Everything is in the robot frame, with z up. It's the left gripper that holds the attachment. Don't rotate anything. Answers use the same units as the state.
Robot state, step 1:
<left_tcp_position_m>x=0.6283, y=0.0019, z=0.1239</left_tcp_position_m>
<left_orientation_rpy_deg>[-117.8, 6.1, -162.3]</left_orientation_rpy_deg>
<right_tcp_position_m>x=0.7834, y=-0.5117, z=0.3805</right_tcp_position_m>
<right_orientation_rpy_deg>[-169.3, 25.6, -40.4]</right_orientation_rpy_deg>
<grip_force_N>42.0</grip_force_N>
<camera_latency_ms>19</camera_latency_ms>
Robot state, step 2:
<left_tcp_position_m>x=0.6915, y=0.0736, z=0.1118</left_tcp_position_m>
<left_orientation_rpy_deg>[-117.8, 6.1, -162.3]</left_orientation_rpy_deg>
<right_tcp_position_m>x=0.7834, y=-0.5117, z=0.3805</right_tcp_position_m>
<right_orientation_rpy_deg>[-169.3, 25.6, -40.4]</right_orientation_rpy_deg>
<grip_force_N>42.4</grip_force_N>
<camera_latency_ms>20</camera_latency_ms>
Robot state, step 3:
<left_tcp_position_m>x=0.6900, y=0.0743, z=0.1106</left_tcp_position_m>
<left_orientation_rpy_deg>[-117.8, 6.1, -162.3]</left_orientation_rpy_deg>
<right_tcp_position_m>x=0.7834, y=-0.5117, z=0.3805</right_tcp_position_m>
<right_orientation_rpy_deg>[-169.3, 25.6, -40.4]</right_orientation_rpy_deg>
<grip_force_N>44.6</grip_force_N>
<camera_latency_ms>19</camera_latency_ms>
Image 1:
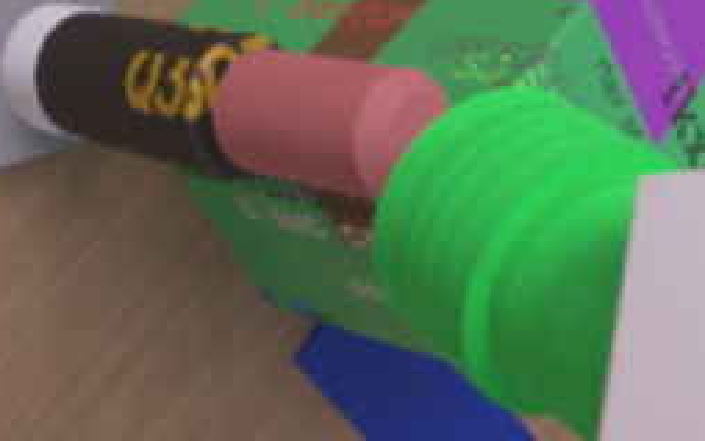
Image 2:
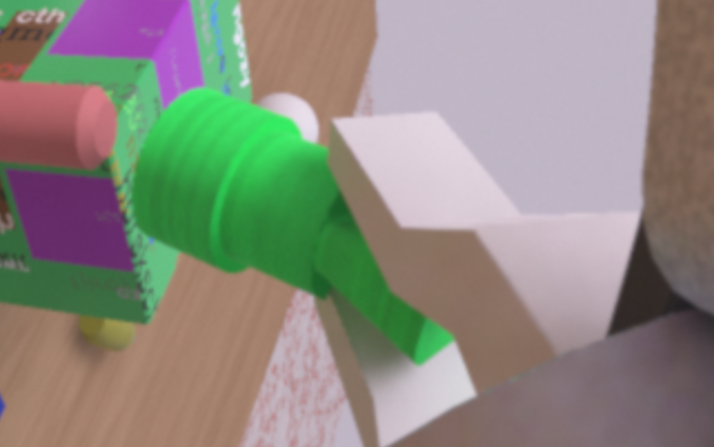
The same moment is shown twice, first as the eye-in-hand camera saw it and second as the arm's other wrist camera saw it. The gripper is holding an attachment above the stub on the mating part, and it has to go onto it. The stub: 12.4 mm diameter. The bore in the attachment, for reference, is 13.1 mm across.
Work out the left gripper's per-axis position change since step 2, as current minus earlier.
x=-0.0015, y=0.0007, z=-0.0012
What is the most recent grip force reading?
44.6 N
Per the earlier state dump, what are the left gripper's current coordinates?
x=0.6900, y=0.0743, z=0.1106
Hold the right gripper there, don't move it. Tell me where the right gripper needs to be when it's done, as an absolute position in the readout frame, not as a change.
x=0.7834, y=-0.5117, z=0.3805
